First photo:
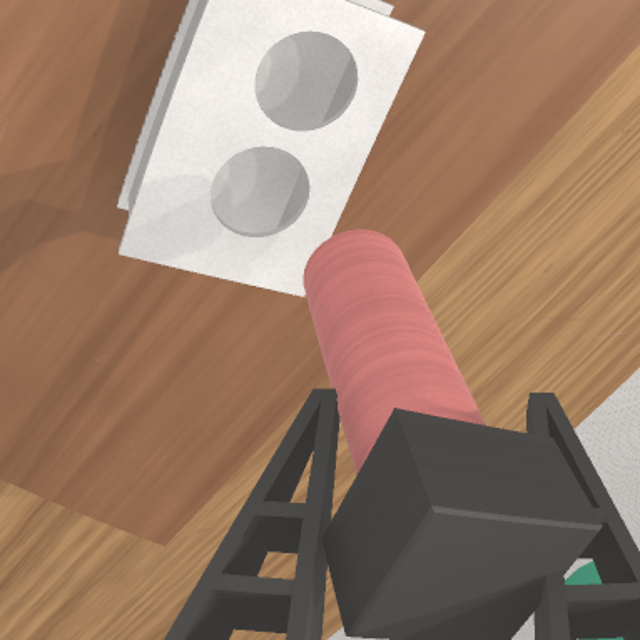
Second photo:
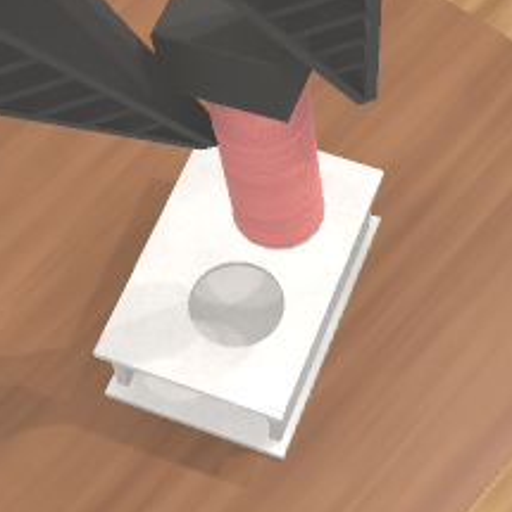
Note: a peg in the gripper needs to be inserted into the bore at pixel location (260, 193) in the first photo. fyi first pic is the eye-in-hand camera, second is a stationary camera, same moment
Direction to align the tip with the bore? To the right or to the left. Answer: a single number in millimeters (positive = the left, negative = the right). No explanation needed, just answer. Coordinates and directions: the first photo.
11
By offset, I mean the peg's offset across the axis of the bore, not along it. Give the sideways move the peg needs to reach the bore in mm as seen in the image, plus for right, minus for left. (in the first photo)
-11 mm
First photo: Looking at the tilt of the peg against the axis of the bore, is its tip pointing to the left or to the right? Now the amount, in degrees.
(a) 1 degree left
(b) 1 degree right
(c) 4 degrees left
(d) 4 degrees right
d
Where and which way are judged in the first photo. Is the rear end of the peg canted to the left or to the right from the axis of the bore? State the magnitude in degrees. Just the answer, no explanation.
left, 4 degrees
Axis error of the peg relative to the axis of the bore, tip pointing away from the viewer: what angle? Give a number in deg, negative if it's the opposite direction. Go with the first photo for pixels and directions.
2
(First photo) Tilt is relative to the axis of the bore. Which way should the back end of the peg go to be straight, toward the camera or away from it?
Away from the camera, by 2°.
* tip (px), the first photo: (355, 275)
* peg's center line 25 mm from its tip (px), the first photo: (383, 352)
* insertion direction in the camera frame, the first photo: [-0.33, -0.49, 0.81]
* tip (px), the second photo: (278, 208)
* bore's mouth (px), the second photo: (236, 303)
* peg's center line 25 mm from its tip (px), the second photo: (267, 148)
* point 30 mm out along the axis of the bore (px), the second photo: (230, 245)
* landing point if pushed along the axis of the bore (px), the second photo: (282, 295)
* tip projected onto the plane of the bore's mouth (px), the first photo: (307, 181)
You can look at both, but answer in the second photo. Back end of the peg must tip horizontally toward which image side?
Right
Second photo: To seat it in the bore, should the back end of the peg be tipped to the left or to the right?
right
